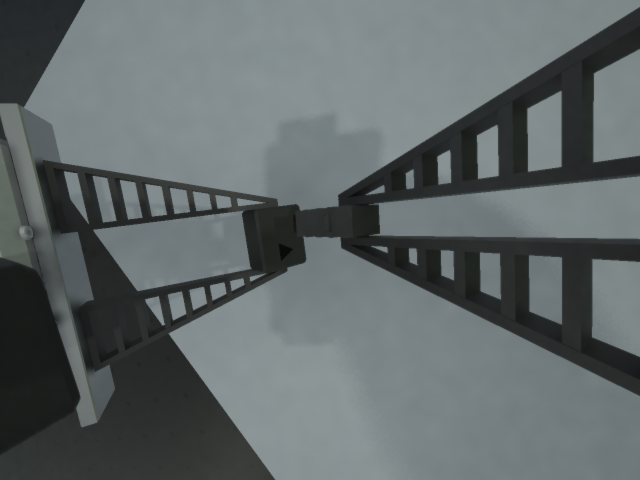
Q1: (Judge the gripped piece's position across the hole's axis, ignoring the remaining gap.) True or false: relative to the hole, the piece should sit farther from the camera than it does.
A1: True
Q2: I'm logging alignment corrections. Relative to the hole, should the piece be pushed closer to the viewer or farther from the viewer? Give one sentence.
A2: It should be pushed farther from the viewer.
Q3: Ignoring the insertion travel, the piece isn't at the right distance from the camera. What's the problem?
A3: It's too close to the camera.
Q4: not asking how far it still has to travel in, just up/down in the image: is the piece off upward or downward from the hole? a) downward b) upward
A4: b
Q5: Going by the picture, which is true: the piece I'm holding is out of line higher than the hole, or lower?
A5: higher
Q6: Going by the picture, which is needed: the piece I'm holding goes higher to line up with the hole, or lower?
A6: lower
